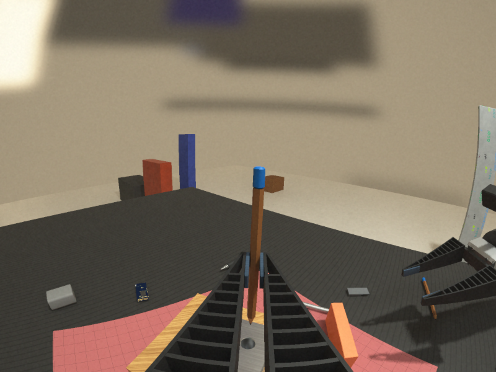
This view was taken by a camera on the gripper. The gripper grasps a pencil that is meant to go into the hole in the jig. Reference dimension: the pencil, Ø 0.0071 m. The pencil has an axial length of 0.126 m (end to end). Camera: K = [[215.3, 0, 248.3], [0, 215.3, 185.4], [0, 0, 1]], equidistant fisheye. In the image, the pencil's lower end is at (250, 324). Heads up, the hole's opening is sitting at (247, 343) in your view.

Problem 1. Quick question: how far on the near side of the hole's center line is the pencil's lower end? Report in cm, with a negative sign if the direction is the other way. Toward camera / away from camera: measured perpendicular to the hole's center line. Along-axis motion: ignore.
0.76
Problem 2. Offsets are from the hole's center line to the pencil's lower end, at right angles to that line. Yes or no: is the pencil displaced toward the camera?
Yes
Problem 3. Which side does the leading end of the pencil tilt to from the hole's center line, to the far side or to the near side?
near side
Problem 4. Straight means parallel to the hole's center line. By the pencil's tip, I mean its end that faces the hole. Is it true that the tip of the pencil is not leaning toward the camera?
No
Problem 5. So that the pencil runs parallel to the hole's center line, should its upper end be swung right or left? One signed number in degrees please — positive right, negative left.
-1
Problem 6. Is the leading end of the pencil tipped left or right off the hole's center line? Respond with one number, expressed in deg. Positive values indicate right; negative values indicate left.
-1
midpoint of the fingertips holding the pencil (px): (254, 258)
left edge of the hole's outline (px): (240, 342)
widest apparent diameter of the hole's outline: 15 px
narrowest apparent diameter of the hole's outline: 11 px
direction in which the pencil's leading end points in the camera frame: [-0.04, 0.98, 0.20]
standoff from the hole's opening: 3.95 cm
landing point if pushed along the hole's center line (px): (249, 349)
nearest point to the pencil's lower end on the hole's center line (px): (248, 317)
